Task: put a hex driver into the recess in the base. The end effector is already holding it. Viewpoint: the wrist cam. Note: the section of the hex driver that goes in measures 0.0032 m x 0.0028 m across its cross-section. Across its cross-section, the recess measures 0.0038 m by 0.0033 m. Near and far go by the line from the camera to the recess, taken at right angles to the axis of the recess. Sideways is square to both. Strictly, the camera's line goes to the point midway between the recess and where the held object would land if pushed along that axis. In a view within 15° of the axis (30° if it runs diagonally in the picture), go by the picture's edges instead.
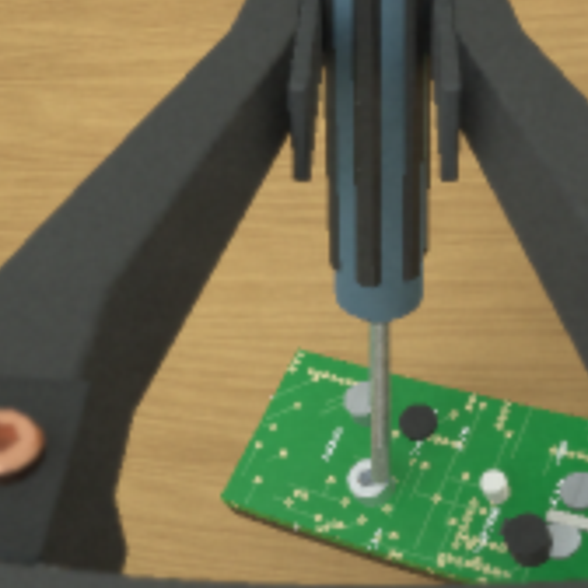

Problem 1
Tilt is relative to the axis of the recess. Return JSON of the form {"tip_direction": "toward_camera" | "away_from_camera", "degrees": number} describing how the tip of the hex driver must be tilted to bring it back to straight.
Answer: {"tip_direction": "away_from_camera", "degrees": 9}
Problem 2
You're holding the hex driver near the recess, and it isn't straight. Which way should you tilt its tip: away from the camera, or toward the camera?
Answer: away
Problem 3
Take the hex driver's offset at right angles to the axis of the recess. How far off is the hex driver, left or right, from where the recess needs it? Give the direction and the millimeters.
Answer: 1.6 mm right
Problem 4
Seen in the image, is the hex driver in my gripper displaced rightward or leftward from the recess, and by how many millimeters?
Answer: Rightward, 1.6 mm
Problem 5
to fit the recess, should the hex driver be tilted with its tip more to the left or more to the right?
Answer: right
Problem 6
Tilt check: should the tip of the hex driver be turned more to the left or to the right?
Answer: right
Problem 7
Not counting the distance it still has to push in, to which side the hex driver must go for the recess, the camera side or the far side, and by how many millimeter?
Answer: To the far side, 3.0 mm.
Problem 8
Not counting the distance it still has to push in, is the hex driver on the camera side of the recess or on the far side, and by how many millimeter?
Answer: On the camera side, 3.0 mm.
